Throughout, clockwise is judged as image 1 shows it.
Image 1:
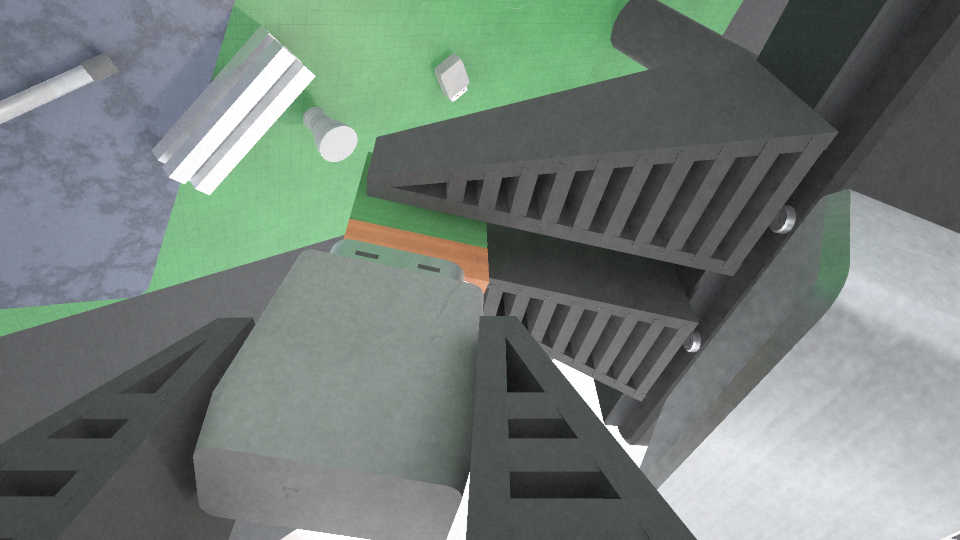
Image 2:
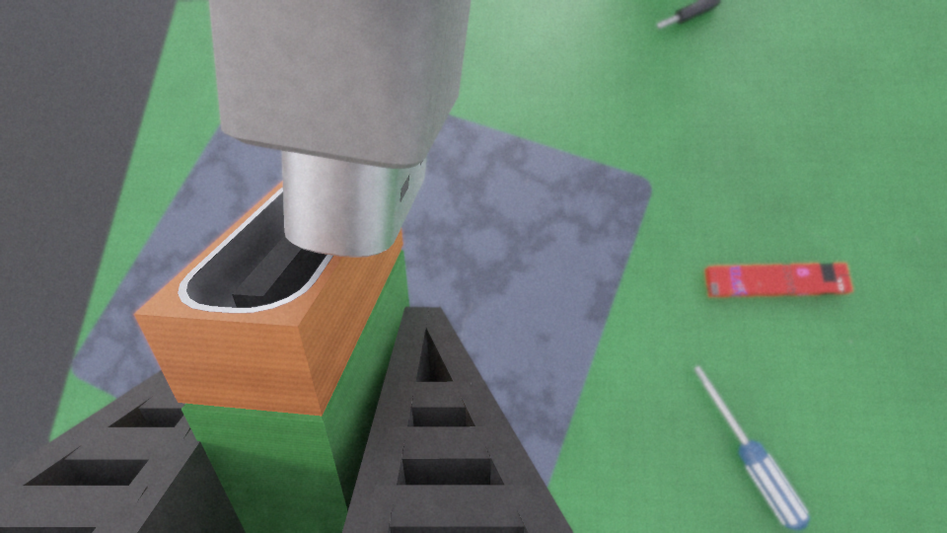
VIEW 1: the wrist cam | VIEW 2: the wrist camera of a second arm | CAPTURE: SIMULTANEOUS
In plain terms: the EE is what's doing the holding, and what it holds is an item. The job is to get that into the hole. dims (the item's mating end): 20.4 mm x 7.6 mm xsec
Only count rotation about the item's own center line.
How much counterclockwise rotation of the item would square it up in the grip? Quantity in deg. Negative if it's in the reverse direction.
15
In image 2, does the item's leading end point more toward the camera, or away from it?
Away
